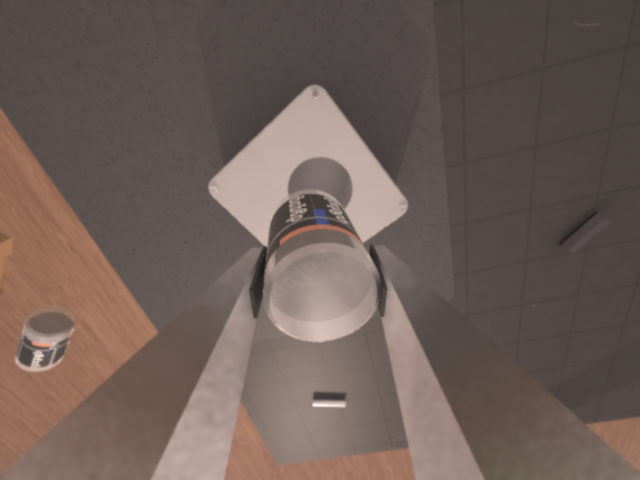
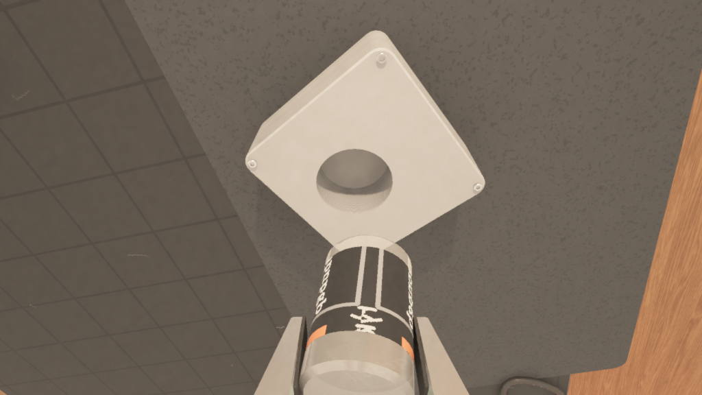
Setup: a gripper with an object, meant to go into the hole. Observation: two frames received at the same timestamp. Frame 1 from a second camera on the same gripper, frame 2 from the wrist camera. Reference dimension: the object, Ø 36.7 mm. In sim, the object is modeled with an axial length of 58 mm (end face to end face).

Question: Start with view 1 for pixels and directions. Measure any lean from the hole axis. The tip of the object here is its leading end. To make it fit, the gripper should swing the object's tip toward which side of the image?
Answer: Right

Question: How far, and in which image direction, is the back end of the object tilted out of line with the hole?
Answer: 6° to the right

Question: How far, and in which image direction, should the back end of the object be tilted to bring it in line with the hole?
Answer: 6° to the left

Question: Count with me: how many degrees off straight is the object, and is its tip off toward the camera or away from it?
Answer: 2 degrees, away from the camera.

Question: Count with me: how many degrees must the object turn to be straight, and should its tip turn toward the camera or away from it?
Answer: 2 degrees, toward the camera.

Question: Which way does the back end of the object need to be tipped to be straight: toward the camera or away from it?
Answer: The back end needs to be tipped away from the camera.

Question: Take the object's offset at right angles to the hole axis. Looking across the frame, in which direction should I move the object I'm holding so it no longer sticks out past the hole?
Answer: To the right.

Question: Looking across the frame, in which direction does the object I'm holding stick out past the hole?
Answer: To the left.

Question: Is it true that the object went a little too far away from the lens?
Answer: No
